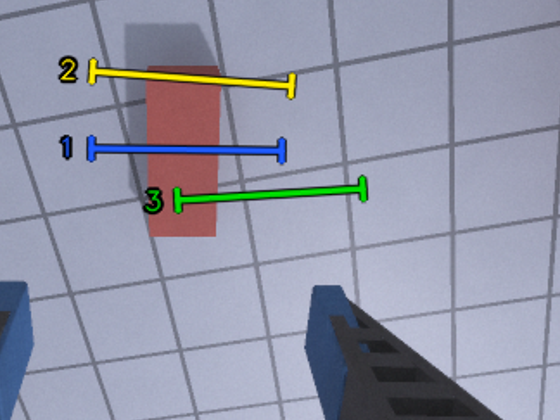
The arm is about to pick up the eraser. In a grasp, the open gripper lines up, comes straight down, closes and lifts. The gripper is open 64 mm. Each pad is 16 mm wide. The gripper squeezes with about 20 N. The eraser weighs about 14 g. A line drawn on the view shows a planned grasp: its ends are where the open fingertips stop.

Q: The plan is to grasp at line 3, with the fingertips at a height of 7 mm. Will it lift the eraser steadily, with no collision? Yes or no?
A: No
